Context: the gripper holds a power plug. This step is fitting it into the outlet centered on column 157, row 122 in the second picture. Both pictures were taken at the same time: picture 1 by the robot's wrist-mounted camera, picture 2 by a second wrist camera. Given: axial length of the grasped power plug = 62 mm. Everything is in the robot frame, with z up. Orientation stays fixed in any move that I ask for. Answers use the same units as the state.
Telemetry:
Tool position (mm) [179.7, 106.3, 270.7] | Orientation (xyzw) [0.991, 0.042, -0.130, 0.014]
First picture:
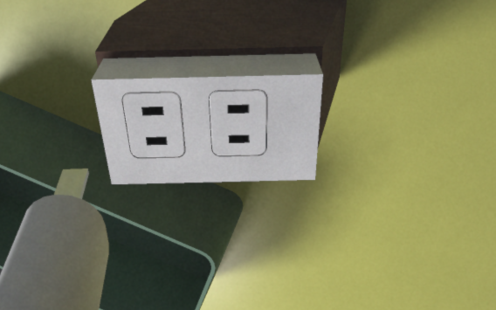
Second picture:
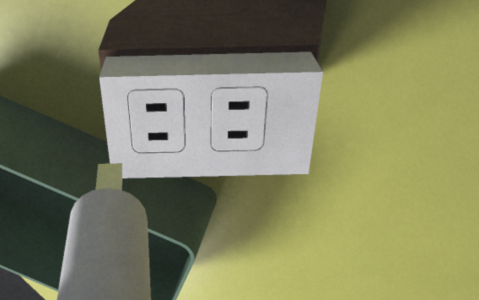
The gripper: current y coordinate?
106.3
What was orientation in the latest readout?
[0.991, 0.042, -0.130, 0.014]
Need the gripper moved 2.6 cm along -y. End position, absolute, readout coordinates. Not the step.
[179.7, 80.3, 270.7]
